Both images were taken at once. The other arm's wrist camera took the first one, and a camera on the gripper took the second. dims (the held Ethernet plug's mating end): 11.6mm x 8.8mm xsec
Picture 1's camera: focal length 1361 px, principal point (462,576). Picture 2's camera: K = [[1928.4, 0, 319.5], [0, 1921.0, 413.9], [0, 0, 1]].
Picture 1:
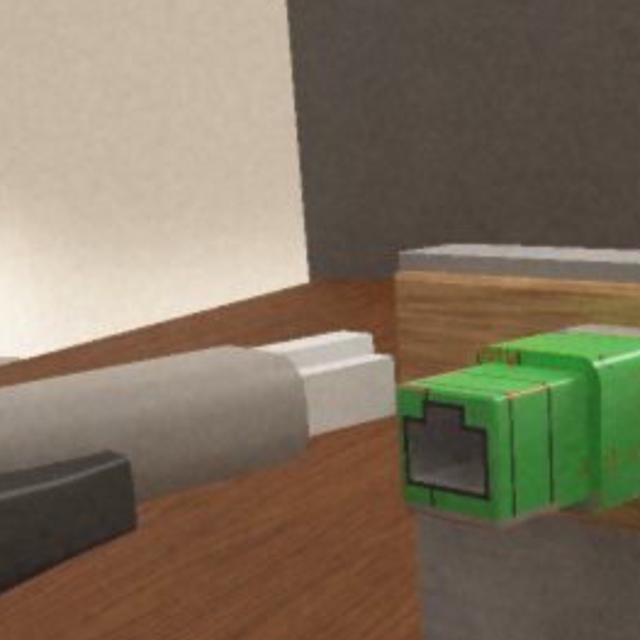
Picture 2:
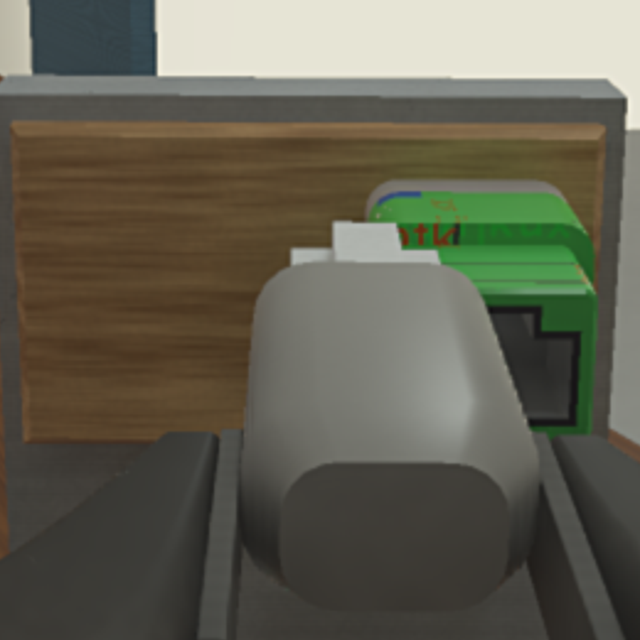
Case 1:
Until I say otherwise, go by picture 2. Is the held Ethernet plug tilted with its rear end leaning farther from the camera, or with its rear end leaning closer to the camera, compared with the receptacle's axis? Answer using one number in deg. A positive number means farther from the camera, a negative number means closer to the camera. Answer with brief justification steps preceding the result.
If it were straight, the held Ethernet plug would be seen about 14° from end-on
It's seen about 14° from end-on
Its rear end leans 14 - 14 = 0°
Answer: 0

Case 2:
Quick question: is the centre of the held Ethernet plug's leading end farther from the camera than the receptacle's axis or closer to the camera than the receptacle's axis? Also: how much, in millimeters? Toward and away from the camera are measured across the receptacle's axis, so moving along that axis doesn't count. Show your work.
Picture 2: tip at (362,288), receptacle at (498,378)
Picture 1: tip at (362,379), receptacle at (445,457)
Let g be the gap along the axis, d the offset away from picture 2's camera, and s the offset to the right in picture 2
s ≈ -9.0 mm
In picture 2 it looks -10.4 mm out along the axis: 0.31 g + 0.95 d + 0.09 s = -10.4
In picture 1 it looks 6.8 mm out along the axis: 0.72 g + 0.06 d - 0.69 s = 6.8
Solving: g = 1.7 mm, d = -10.7 mm
Answer: Closer, 10.7 mm
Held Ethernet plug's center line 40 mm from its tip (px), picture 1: (58,448)
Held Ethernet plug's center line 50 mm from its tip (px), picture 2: (390,509)
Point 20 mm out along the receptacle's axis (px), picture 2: (525,458)
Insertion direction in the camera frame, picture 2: [-0.01, -0.31, 0.95]
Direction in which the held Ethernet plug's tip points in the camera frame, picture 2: [-0.01, -0.31, 0.95]
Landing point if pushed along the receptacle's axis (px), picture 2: (362,283)
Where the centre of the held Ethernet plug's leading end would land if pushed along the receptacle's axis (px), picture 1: (372,377)

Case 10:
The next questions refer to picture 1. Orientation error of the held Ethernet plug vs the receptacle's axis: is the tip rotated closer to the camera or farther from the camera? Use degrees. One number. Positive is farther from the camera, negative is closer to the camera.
0

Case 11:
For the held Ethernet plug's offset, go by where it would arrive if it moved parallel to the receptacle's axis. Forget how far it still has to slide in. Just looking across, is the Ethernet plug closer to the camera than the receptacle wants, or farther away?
farther away

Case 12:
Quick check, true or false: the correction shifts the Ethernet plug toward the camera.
True

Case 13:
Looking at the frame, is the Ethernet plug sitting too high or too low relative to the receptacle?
Too high

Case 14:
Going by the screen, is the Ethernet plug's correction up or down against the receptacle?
The correction is down on the screen.
